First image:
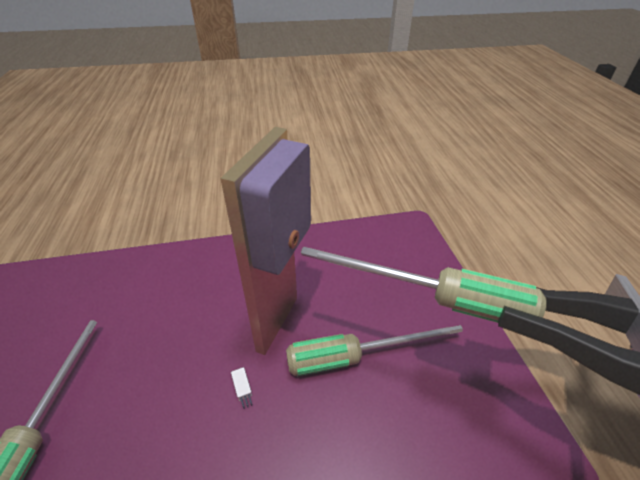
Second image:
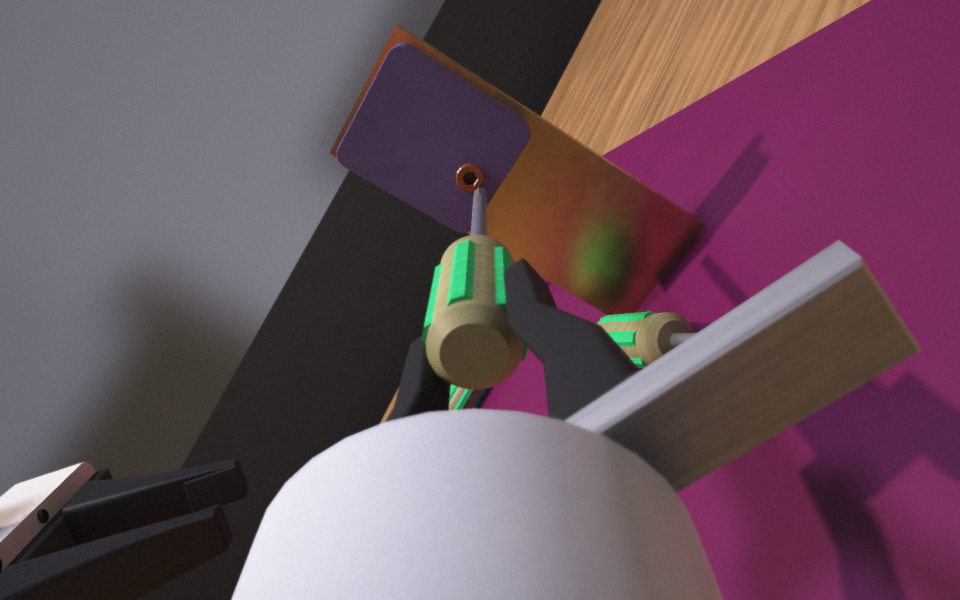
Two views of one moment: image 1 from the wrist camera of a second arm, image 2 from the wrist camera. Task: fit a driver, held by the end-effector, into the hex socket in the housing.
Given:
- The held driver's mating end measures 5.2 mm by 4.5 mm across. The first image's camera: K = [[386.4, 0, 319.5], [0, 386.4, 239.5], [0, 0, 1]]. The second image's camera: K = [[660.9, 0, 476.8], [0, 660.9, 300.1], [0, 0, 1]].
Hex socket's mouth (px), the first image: x=295, y=239
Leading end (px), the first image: x=302, y=251
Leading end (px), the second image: x=480, y=193
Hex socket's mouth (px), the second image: x=470, y=178
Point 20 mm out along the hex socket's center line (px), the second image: x=469, y=193
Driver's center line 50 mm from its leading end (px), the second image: x=478, y=234
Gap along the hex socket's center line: 4.9 mm
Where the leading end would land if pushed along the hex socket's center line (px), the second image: x=480, y=189
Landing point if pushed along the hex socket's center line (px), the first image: x=294, y=248

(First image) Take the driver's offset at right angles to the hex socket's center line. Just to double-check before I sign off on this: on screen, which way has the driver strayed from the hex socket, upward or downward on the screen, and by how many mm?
Downward, 5.1 mm

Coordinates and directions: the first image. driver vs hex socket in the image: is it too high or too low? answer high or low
low

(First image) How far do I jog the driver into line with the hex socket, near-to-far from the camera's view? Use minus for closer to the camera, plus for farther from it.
-3.0 mm

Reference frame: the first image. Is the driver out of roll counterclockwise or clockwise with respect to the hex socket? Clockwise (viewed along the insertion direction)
Clockwise

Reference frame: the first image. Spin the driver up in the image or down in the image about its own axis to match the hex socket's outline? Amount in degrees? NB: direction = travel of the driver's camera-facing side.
Down, 18°

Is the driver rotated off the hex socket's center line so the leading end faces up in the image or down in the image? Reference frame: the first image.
Down

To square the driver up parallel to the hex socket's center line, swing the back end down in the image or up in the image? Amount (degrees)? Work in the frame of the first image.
Down, 2°

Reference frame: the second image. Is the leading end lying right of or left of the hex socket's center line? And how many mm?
Right, 4.2 mm

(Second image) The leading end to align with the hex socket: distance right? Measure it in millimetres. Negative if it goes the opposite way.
-4.2

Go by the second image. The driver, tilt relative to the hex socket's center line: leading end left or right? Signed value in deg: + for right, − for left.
0

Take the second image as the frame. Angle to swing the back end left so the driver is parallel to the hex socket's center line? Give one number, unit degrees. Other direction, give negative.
0
